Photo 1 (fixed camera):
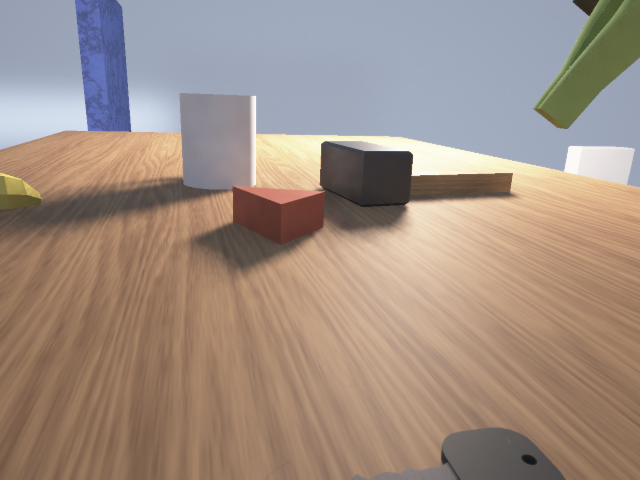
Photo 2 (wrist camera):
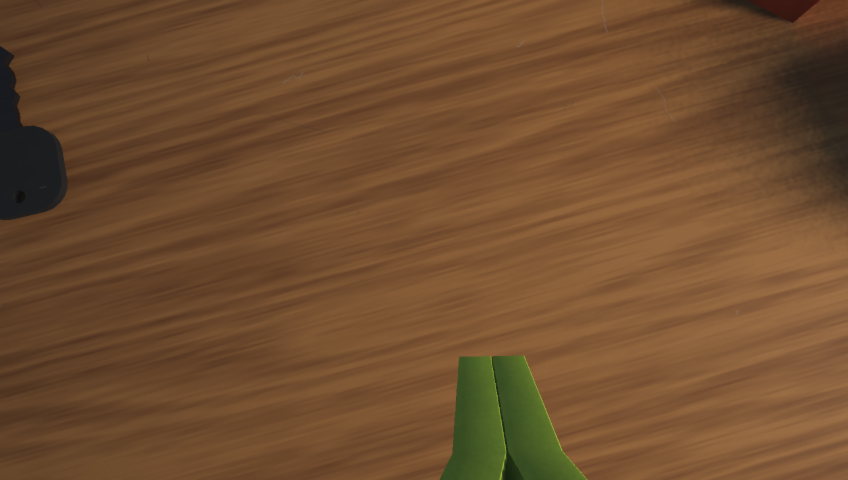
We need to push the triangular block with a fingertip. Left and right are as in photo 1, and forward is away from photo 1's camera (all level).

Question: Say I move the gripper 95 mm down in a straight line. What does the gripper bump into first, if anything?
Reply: The table
